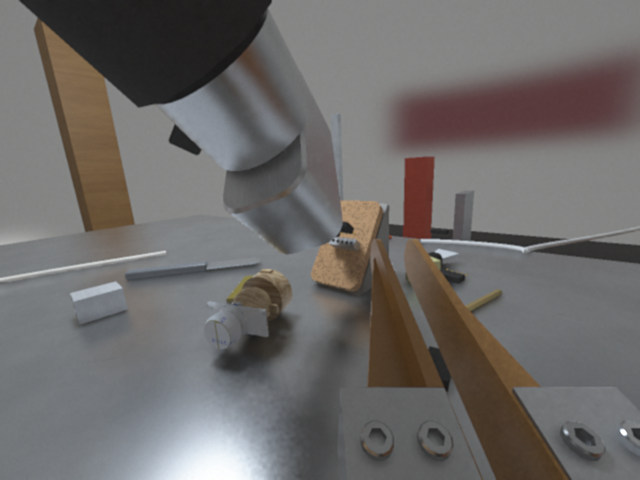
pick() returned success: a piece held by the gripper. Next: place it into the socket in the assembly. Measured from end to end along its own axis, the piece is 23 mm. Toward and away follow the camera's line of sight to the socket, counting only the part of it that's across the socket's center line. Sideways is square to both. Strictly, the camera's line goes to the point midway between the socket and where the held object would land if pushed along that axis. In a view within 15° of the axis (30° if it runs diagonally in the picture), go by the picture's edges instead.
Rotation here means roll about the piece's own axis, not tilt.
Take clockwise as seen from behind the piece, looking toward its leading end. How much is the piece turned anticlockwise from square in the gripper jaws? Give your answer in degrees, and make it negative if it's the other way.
-29
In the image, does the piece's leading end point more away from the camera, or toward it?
away
